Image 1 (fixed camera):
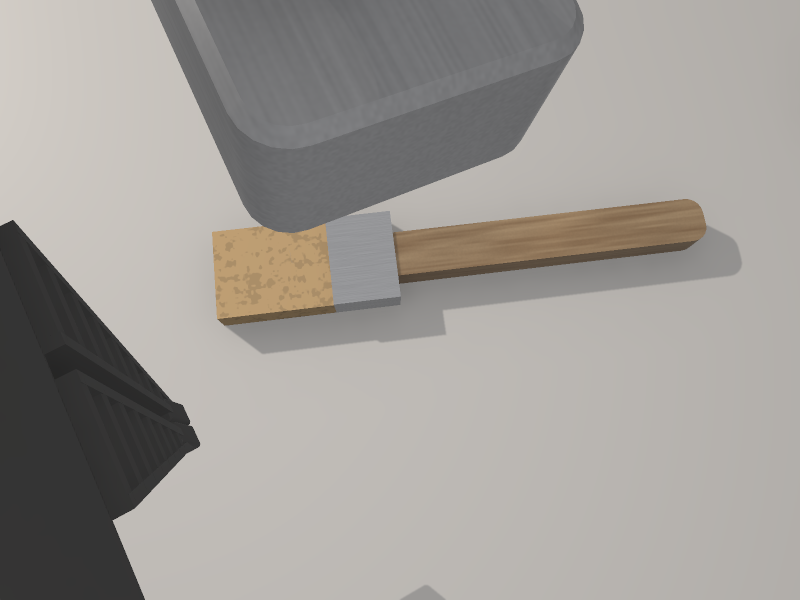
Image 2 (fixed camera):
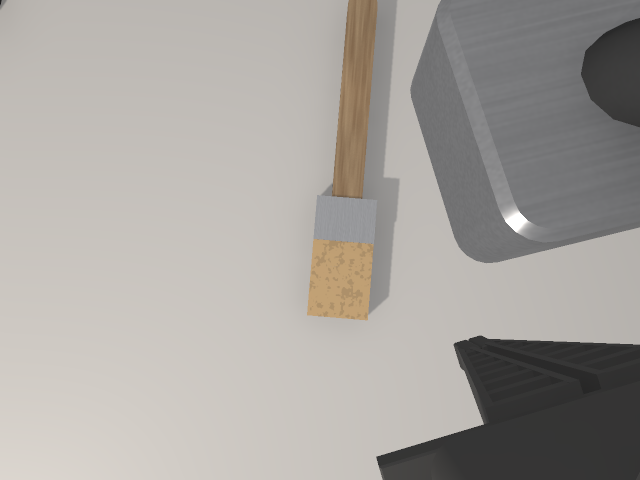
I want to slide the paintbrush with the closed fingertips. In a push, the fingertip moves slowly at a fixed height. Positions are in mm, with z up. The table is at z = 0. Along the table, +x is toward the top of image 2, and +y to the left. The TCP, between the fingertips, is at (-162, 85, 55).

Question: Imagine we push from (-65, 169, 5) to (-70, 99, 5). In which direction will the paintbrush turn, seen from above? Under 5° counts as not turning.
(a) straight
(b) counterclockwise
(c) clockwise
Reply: c
